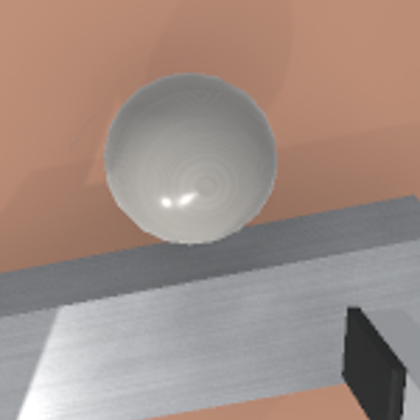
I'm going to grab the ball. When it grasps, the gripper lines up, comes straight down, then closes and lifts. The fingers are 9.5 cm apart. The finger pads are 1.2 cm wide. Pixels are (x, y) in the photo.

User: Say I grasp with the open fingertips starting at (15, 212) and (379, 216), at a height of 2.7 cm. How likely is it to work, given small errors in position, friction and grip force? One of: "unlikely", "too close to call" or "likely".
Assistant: too close to call
